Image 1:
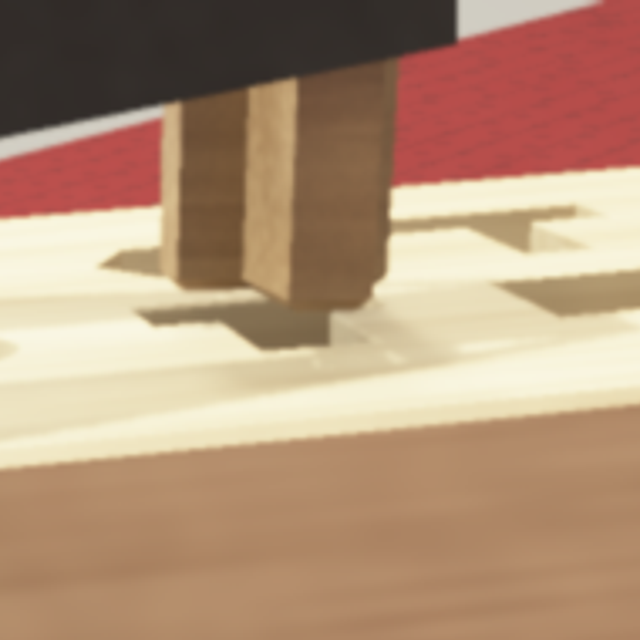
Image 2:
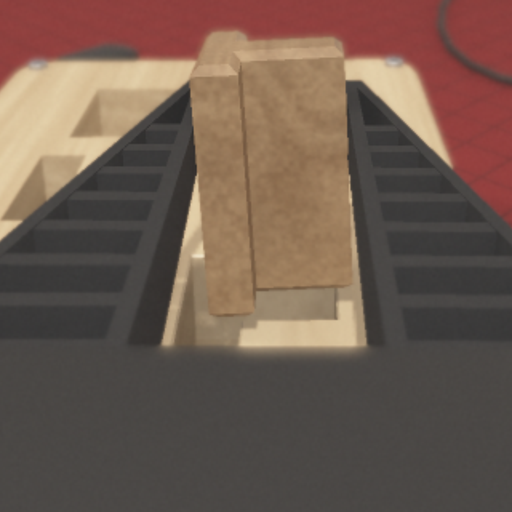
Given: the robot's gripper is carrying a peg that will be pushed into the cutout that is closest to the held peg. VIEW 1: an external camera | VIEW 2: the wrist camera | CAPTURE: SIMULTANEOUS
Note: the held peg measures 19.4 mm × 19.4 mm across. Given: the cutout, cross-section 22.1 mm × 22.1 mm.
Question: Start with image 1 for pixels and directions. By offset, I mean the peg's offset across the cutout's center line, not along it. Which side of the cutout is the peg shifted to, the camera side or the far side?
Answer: The camera side, 3 mm.

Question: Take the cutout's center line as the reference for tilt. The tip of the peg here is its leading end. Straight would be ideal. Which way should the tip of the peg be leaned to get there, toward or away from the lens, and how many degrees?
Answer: Away from the lens, 3°

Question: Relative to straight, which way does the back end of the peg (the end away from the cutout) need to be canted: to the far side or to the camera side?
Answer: Camera side

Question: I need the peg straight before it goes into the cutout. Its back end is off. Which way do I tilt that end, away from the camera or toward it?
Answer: Toward the camera.

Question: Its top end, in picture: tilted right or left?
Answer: right

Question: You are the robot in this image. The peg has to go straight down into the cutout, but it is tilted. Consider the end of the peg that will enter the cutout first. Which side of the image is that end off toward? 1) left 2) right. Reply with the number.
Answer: 1

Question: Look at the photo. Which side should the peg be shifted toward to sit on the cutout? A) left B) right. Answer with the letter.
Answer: A

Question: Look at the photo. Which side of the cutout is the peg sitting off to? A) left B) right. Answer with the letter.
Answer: B
